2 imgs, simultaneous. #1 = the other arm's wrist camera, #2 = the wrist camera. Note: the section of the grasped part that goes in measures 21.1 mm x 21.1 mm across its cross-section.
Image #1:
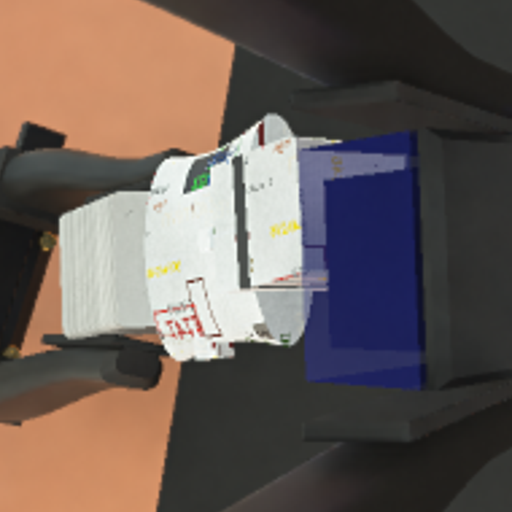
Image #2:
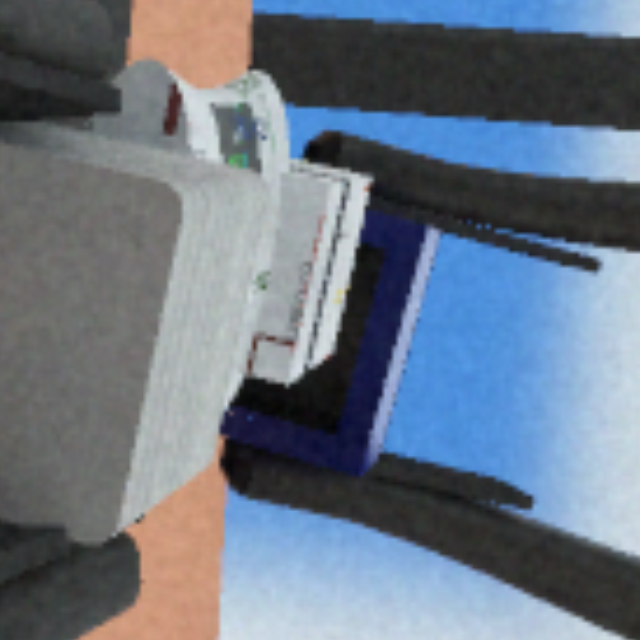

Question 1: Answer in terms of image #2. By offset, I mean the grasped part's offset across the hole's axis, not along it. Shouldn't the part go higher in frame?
No

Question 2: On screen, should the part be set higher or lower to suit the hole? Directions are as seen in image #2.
lower

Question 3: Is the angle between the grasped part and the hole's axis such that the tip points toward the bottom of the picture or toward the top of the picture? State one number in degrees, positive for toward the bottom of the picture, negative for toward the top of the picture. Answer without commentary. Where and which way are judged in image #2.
-5

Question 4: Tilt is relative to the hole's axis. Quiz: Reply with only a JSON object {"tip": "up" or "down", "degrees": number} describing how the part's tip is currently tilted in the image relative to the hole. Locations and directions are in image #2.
{"tip": "up", "degrees": 5}

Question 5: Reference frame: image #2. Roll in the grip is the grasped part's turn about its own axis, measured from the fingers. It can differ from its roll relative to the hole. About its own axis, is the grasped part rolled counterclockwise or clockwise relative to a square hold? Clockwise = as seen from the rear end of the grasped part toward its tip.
Clockwise

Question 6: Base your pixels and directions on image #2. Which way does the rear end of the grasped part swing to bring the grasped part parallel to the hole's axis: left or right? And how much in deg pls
4° right

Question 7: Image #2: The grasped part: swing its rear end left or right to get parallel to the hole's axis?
Right
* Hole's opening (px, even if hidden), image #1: (393, 260)
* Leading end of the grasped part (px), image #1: (357, 206)
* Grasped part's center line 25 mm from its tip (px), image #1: (273, 230)
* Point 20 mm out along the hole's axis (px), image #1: (313, 264)
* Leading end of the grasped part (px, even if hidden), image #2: (266, 244)
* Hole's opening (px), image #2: (269, 317)
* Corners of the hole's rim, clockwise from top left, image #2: (203, 199), (387, 249), (336, 435), (154, 382)
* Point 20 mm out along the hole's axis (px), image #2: (241, 320)
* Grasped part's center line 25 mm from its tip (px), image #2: (212, 261)
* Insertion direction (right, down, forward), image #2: [0.18, 0.00, 0.98]
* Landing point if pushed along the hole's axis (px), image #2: (279, 246)
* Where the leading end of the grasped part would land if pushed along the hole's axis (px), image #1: (397, 202)

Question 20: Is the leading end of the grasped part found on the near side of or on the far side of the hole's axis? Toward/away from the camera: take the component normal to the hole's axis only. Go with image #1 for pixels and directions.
Far side

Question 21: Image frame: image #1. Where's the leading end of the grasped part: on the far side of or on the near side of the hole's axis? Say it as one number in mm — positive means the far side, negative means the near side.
+1.5

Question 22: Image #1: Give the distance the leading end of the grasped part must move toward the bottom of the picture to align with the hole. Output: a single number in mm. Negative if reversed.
+8.6

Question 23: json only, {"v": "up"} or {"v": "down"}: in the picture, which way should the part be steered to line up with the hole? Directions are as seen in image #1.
{"v": "down"}
